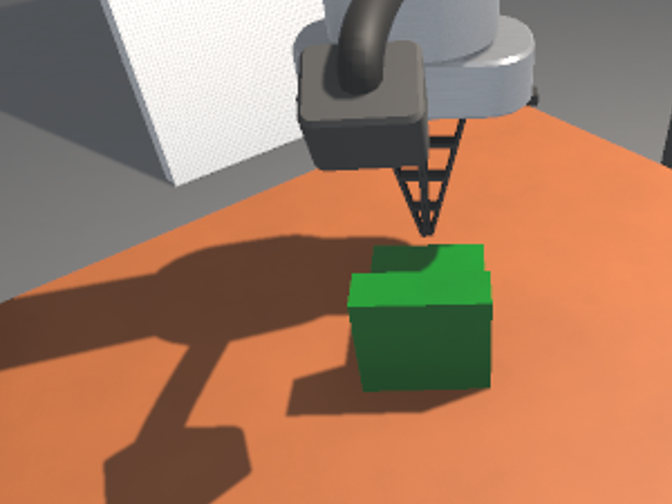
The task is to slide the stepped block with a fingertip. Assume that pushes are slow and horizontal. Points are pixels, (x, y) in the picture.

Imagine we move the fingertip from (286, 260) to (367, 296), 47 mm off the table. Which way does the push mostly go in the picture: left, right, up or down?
right

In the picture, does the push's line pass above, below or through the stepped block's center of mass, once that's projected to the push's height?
Below it

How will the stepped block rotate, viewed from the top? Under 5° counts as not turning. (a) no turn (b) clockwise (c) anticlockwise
c
